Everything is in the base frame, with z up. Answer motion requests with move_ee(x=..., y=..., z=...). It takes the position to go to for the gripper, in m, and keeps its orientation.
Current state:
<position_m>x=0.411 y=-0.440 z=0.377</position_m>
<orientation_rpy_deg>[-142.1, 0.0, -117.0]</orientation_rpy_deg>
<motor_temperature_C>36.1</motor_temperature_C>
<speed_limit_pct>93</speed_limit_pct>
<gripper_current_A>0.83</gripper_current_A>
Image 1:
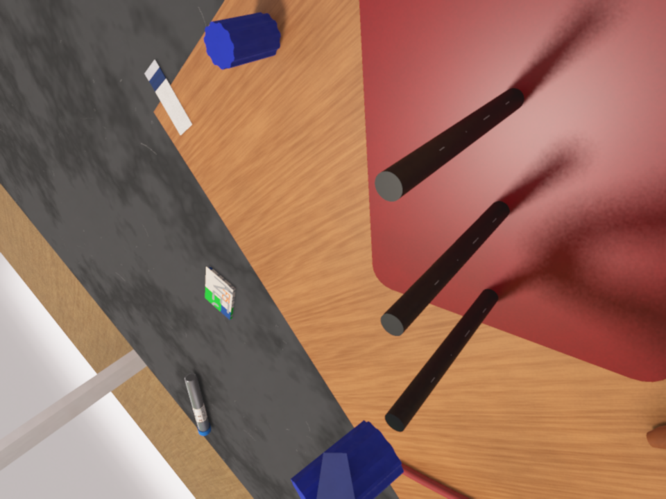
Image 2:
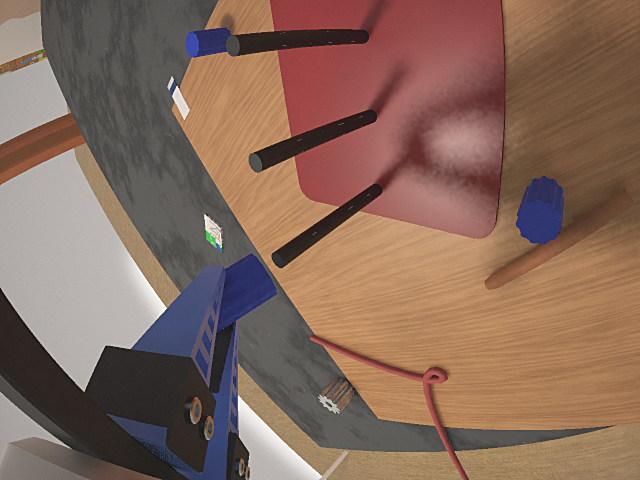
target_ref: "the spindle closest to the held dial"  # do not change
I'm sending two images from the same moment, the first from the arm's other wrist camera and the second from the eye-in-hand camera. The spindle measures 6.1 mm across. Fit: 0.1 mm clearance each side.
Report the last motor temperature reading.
36.1 C
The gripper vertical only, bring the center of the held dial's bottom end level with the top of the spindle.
move_ee(x=0.411, y=-0.440, z=0.370)
